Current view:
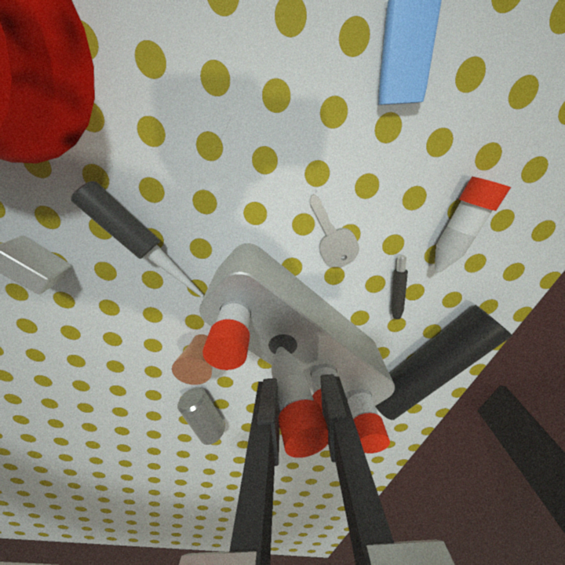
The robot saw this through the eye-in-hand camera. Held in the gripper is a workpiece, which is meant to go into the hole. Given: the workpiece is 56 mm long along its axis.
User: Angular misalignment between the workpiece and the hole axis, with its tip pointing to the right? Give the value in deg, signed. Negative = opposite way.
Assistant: -12
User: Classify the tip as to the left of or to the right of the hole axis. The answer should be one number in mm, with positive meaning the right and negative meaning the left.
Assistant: -1.6
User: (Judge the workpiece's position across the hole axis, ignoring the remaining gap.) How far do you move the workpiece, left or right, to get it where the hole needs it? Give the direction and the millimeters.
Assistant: 1.6 mm right
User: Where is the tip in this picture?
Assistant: (280, 349)
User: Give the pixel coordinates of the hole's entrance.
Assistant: (283, 345)
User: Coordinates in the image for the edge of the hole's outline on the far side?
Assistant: (283, 356)
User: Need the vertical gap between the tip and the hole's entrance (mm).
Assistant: 2.0
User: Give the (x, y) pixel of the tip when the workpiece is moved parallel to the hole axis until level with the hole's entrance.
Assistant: (280, 347)
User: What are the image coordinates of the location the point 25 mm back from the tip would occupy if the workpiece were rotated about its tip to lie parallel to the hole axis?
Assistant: (280, 384)
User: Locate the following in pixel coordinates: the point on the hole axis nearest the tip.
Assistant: (283, 347)
